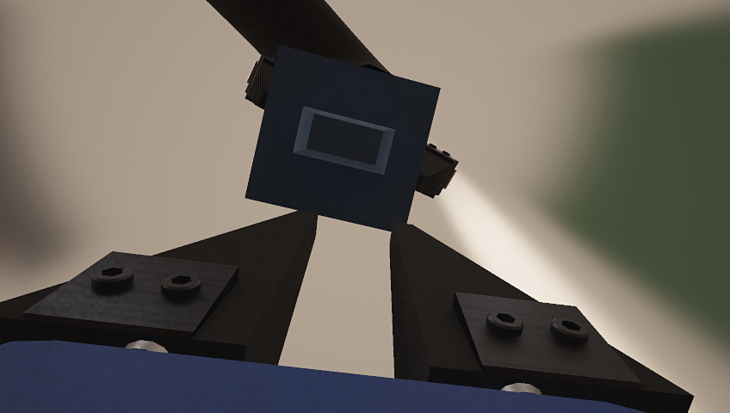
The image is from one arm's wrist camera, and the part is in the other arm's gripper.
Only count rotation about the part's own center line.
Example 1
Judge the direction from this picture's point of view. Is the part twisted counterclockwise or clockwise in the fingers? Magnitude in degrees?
14° counterclockwise
